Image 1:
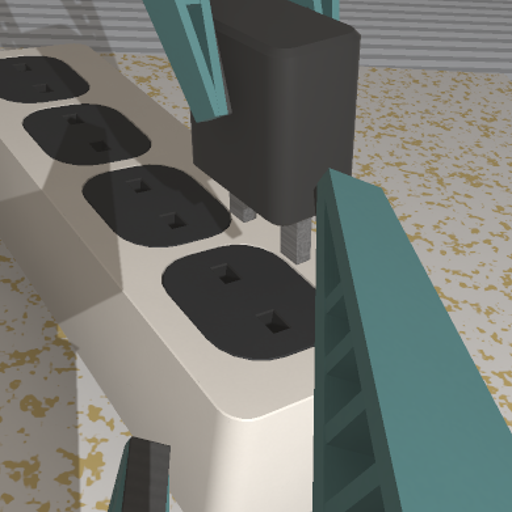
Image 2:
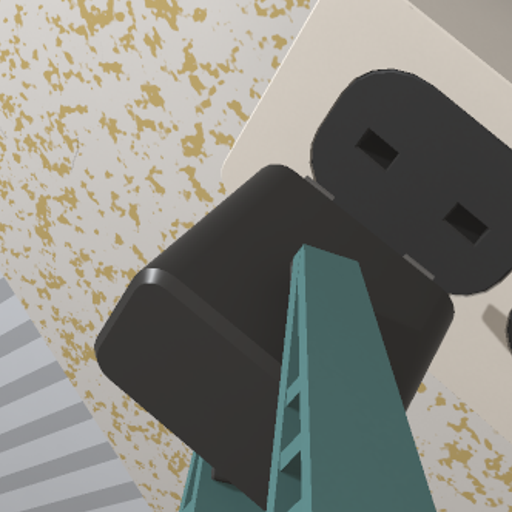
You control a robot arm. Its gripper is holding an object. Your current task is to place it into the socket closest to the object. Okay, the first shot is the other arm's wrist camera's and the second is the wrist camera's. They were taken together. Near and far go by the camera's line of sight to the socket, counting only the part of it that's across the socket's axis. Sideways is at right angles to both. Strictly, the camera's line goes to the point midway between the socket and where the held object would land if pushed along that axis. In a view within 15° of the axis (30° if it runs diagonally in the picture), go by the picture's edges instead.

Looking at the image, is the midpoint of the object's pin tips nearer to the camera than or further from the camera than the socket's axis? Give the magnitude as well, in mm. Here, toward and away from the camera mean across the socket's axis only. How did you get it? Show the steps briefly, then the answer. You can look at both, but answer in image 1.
Image 1: leading end at [268, 236], socket at [249, 296]
Image 2: leading end at [365, 231], socket at [421, 187]
Let g be the gap along the axis, d the offset away from image 1's camera, and s the offset to the right in image 1
s ≈ 2.5 mm
In image 1 it looks 15.1 mm out along the axis: 0.8 g + 0.6 d = 15.1
In image 2 it looks -1.7 mm across the axis (right is positive): 0.81 d - 0.58 s = -1.7
Solving: g = 19.1 mm, d = -0.3 mm
Answer: nearer, 0.3 mm
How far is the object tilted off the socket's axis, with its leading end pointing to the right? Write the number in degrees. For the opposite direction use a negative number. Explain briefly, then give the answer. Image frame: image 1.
Leading end at [268, 236]
50 mm back along its center line: [268, 36]
If it were straight, that would be at [299, 36]
The difference has a component of 30.7 px to the left
At about 4.81 px/mm, that's 30.7 / 4.81 = 6.4 mm
Its back end leans asin(6.4 / 50) = 7° that way, so its leading end points to the right
Answer: 7
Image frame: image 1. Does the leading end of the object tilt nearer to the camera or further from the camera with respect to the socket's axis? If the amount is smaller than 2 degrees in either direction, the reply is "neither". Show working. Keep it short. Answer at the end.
If it were straight, the object would be seen about 58° from end-on
It's seen about 57° from end-on
Its back end leans 58 - 57 = 1° nearer to the camera, so its leading end points further from the camera
Answer: neither
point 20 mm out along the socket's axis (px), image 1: [258, 231]
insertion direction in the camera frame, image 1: [-0.10, 0.83, 0.54]
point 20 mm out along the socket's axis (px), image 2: [376, 234]
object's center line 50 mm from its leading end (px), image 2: [238, 390]
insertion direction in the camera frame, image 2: [0.51, -0.42, 0.75]
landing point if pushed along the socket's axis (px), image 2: [409, 186]
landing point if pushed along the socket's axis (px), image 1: [258, 298]
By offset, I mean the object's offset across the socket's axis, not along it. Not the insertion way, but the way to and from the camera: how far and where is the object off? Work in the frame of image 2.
1.8 mm too far from the camera
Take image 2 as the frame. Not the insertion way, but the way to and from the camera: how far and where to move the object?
1.8 mm closer to the camera
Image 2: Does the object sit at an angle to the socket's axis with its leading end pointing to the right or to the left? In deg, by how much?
left, 3 degrees
